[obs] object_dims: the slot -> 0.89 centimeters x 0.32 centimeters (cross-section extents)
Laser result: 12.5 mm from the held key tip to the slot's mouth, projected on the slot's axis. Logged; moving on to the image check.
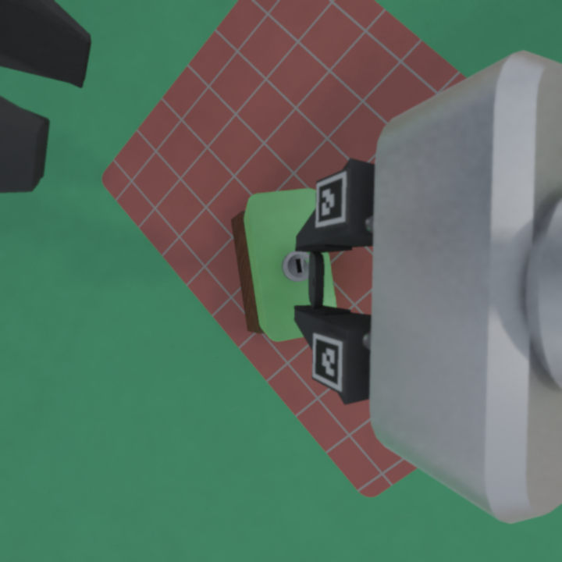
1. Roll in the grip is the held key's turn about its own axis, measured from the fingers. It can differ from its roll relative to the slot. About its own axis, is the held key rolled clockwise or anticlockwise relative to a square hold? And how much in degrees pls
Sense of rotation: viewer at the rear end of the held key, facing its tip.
1° anticlockwise

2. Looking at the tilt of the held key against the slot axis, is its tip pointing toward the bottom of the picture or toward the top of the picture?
up

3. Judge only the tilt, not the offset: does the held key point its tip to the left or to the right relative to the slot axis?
right

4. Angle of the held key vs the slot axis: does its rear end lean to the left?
yes

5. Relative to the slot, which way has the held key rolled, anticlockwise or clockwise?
clockwise

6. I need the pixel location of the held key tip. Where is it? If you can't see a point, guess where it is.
[305, 265]

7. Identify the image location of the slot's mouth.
[298, 265]

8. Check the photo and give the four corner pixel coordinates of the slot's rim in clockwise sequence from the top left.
[295, 259], [300, 258], [302, 272], [297, 273]

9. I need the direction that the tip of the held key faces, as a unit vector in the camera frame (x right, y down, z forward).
[-0.02, -0.18, 0.98]

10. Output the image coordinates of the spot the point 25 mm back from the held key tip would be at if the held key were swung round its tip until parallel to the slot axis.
[318, 261]

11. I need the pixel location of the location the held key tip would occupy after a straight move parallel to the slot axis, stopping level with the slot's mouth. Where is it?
[300, 266]

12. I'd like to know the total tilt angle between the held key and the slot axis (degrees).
15
